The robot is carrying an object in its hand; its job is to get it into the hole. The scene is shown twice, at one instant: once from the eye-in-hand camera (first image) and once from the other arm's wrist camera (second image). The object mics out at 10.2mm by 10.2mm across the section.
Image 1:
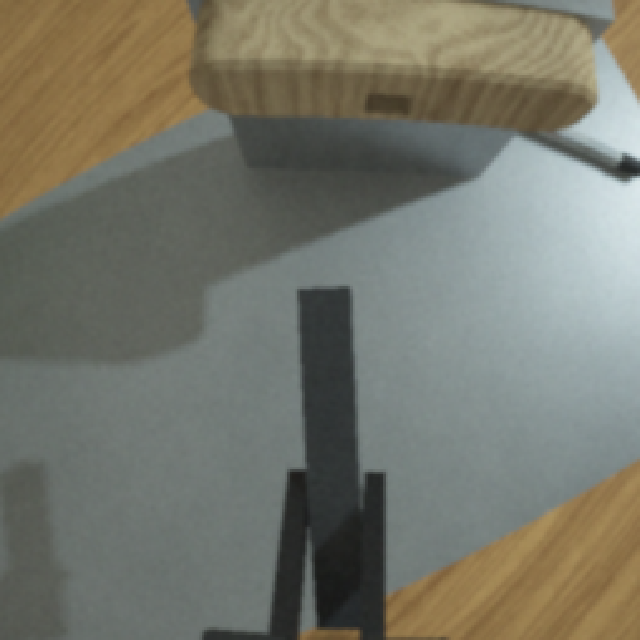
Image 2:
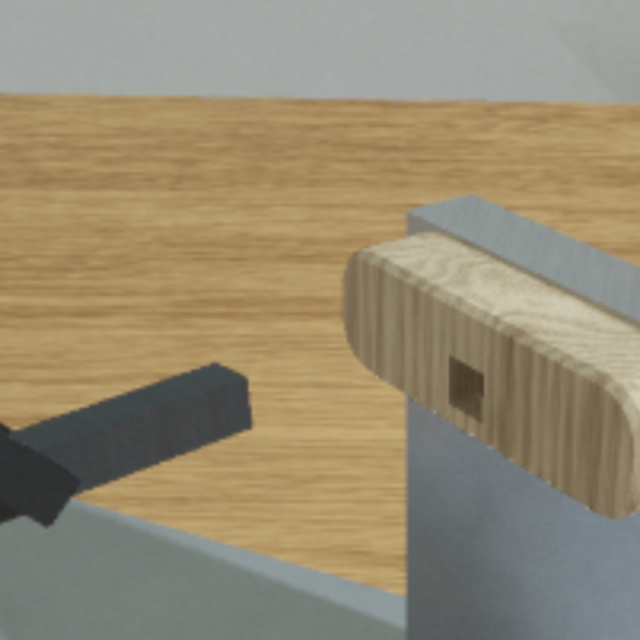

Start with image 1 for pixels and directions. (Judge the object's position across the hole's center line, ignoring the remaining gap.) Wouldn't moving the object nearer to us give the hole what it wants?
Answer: No
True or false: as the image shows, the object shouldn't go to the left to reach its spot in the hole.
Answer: True
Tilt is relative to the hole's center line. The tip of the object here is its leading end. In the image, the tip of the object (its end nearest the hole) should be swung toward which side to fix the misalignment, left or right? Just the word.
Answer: right
